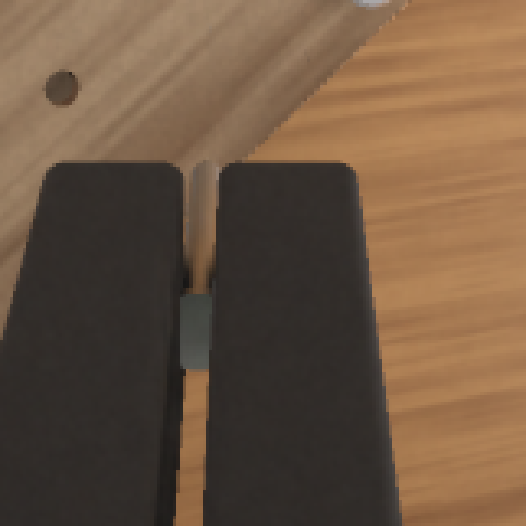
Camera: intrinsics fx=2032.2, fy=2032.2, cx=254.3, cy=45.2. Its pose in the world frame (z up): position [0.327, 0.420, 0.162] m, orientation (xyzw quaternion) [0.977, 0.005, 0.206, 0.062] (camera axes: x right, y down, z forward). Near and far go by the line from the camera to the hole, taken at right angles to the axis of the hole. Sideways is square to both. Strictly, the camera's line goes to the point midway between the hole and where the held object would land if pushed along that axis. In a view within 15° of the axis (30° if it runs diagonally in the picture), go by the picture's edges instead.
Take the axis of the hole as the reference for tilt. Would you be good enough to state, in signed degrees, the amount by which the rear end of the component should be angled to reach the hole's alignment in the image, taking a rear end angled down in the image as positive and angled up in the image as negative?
-20°
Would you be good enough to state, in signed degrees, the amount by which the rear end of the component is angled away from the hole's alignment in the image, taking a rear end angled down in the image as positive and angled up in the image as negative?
+20°
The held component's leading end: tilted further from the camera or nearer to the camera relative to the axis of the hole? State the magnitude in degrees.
17° further
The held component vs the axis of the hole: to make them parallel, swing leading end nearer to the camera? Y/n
Yes
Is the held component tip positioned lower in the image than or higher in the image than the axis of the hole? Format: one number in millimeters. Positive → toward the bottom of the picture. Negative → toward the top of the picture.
0.3
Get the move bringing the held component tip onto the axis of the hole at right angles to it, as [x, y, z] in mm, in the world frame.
[-0.1, 0.4, 0.0]
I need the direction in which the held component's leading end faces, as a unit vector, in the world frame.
[0.39, 0.20, -0.90]
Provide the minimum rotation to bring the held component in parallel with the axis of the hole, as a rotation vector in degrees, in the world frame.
[-12, 23, 0]
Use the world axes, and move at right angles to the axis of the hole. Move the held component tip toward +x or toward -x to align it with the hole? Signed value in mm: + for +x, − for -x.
-0.1
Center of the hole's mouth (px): [62, 88]
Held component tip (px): [208, 159]
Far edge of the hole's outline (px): [77, 95]
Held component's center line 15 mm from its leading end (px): [203, 242]
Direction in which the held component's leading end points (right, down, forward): [0.00, -0.31, 0.95]
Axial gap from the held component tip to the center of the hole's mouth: 33.6 mm
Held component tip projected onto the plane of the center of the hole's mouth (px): [62, 92]
